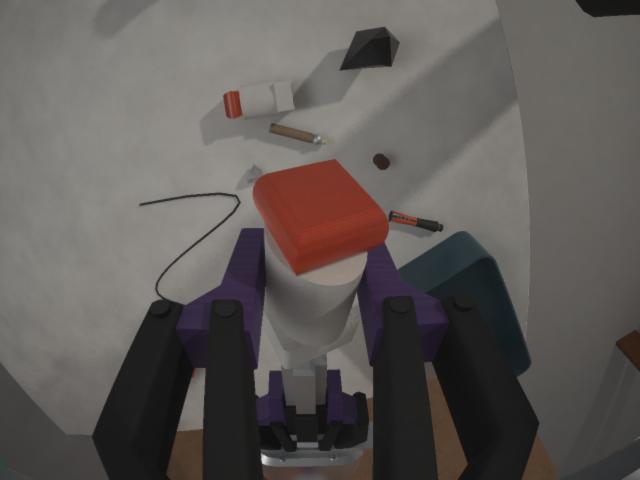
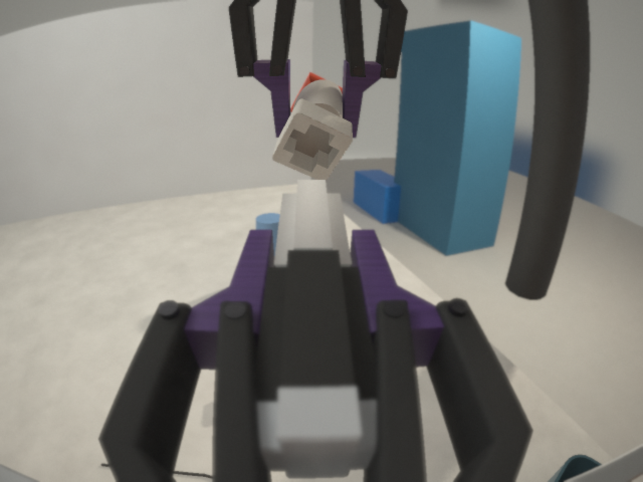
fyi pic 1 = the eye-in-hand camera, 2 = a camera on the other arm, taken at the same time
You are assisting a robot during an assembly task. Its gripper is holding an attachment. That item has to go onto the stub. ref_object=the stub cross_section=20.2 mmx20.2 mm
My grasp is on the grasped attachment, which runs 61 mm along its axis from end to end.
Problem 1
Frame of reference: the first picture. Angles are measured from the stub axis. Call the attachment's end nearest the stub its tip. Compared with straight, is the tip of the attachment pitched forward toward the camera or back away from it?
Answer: The tip is pitched back away from the camera.

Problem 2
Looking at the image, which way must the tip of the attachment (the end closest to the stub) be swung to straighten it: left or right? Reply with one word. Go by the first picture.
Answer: right

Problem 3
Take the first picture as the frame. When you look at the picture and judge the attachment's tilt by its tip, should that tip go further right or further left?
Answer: The tip should go further right.

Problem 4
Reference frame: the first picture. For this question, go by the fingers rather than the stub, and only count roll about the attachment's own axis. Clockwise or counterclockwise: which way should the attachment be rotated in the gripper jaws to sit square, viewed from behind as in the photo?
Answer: Clockwise

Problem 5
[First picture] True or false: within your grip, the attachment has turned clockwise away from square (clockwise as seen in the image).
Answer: False

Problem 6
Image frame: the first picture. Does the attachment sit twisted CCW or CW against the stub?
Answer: It sits twisted 26° CCW.

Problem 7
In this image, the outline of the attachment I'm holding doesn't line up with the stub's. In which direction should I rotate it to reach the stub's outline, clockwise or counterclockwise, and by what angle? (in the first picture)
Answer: Clockwise, 26°.

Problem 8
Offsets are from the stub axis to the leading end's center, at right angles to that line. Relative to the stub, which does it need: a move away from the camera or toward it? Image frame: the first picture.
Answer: away

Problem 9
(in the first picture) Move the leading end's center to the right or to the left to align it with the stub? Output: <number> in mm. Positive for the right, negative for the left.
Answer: 0.0

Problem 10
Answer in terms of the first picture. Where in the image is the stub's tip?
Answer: (303, 354)

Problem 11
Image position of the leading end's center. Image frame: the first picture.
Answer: (302, 325)

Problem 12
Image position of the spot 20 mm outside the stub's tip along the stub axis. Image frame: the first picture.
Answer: (302, 325)

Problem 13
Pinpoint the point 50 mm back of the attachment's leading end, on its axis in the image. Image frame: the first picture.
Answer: (316, 223)

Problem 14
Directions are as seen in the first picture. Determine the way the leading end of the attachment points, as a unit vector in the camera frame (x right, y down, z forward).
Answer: [-0.11, 0.69, 0.72]

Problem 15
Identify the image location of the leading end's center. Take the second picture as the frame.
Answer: (311, 149)

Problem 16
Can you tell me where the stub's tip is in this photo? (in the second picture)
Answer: (311, 202)

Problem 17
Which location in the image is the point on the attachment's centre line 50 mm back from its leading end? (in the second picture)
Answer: (318, 103)

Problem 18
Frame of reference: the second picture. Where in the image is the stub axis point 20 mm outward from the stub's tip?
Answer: (310, 178)

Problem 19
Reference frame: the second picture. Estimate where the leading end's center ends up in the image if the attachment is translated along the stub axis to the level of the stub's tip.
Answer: (311, 180)

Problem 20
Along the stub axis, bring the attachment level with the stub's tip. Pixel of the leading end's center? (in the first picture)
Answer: (304, 370)

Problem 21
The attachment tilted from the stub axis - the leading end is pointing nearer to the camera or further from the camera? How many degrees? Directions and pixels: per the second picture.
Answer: further, 10 degrees

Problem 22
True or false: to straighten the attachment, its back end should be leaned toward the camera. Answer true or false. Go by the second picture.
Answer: false

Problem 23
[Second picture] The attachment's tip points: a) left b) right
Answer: a

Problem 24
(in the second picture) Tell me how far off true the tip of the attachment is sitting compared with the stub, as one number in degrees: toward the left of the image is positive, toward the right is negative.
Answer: 5°
